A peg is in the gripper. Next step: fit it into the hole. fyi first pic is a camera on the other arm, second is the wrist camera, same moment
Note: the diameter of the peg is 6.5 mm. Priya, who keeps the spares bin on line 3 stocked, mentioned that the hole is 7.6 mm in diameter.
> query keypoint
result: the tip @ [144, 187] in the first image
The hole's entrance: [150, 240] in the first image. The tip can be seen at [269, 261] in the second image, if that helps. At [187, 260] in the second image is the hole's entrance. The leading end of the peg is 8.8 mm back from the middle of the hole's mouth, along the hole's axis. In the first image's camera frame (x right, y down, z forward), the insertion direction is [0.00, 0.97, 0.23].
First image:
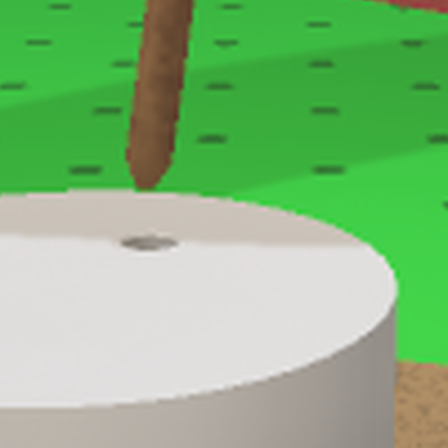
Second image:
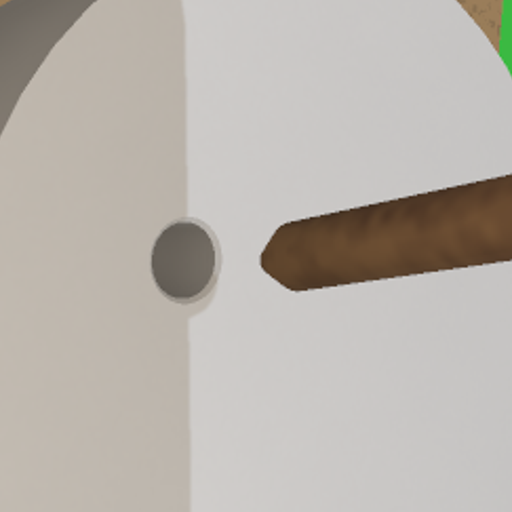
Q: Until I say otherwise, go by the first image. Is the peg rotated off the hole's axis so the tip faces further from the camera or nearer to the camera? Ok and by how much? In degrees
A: 2 degrees further
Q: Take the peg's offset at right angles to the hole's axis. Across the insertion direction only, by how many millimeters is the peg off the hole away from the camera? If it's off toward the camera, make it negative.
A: -3.4 mm
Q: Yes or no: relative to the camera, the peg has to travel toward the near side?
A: No
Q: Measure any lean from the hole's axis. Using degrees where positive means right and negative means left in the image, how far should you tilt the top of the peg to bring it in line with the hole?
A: -8°
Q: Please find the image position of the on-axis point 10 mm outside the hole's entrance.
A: [149, 172]
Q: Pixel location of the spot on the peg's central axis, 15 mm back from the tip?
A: [159, 83]
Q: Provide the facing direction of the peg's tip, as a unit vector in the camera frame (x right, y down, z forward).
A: [-0.15, 0.96, 0.24]
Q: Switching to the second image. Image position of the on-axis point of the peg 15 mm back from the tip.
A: [378, 241]
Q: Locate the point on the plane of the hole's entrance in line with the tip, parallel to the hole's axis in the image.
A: [215, 257]
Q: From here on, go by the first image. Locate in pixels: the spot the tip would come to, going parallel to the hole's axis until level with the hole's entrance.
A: [145, 248]
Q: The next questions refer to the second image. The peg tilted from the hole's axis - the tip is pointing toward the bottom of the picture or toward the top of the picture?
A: Down
